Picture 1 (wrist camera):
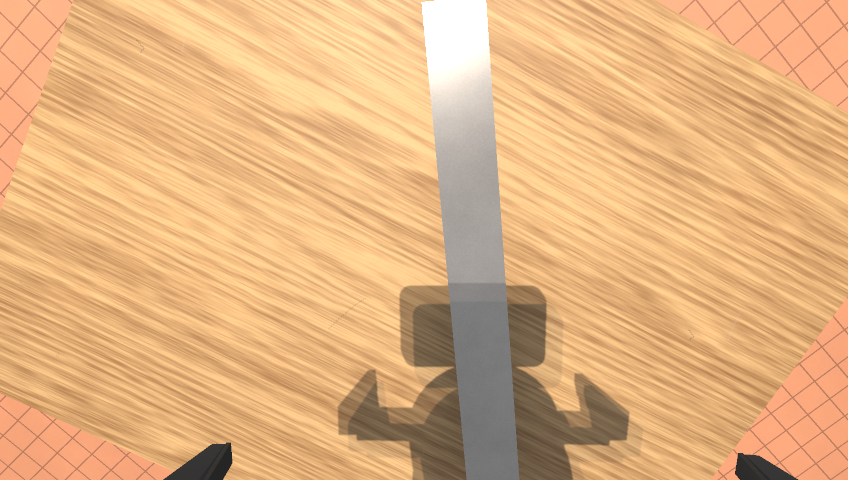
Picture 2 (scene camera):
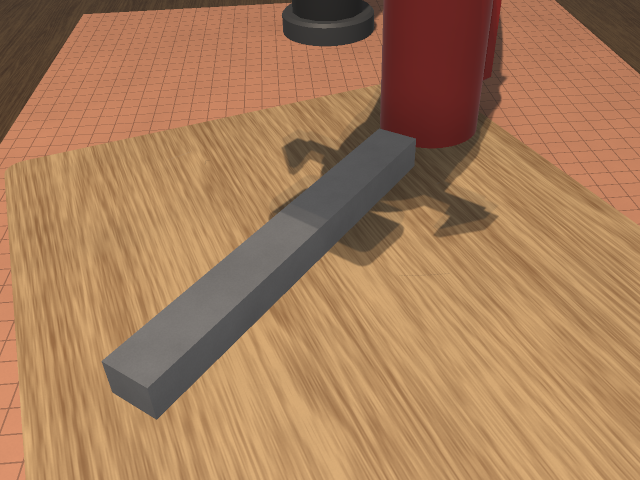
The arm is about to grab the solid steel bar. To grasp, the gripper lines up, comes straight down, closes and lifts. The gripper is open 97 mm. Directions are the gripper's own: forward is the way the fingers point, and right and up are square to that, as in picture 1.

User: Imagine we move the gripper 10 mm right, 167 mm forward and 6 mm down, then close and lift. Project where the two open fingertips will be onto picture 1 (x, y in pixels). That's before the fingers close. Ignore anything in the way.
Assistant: (376, 258) and (573, 261)

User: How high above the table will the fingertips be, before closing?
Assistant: 13 mm

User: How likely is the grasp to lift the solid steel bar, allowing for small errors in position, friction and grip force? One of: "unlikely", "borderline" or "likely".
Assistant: likely
